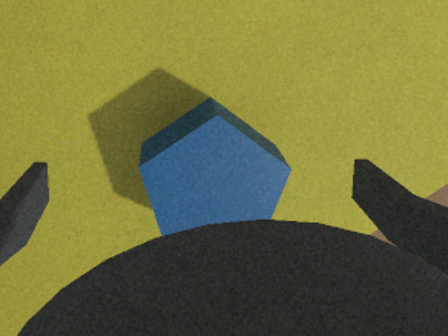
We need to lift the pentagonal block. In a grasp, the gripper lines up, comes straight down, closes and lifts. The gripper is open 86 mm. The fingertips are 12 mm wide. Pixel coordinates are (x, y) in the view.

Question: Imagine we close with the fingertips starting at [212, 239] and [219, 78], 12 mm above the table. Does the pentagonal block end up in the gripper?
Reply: Yes
